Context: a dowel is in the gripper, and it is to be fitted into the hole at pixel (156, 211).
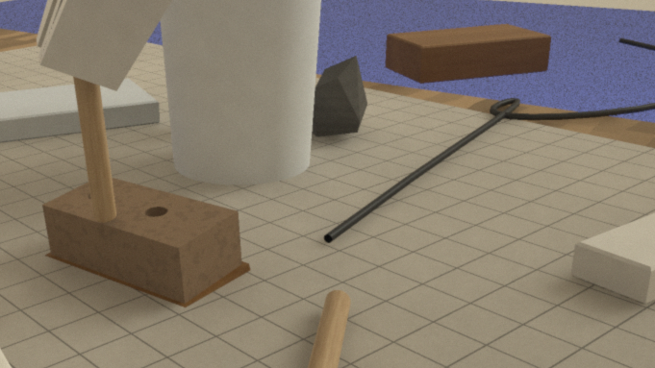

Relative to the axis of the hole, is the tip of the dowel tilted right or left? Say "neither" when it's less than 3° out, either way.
neither
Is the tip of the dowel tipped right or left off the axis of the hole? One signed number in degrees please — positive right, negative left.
-1
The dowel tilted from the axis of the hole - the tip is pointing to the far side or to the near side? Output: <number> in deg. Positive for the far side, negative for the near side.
7
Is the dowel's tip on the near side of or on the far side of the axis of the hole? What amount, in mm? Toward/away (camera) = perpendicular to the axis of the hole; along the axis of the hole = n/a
3 mm to the near side
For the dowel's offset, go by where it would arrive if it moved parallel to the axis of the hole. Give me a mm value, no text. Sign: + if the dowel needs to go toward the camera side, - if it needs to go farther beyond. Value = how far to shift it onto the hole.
-3
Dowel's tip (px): (105, 217)
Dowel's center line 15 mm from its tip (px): (96, 154)
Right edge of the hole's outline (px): (167, 210)
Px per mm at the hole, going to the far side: 2.0
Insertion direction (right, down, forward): [0.10, 0.90, 0.43]
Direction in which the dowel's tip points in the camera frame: [0.08, 0.84, 0.54]
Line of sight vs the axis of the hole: 65°
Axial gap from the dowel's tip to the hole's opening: 2 mm
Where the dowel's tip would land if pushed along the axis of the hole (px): (106, 224)
